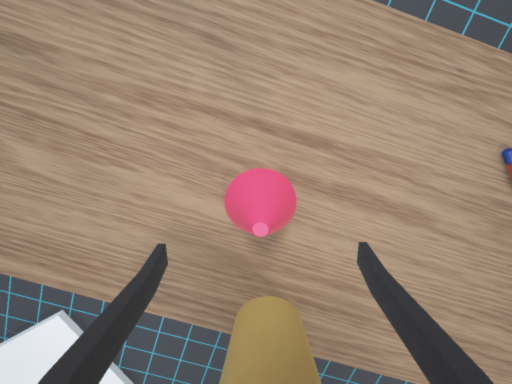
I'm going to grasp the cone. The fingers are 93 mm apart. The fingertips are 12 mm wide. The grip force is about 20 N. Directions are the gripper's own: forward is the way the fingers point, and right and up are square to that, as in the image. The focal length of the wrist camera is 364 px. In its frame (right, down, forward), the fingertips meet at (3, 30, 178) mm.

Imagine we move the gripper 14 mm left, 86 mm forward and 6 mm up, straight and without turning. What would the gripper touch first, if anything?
Nothing

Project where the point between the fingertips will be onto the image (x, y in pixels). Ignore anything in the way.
(241, 182)

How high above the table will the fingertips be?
8 mm

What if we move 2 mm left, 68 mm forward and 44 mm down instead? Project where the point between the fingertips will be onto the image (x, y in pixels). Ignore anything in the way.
(258, 257)

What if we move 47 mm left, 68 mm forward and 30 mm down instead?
(194, 239)
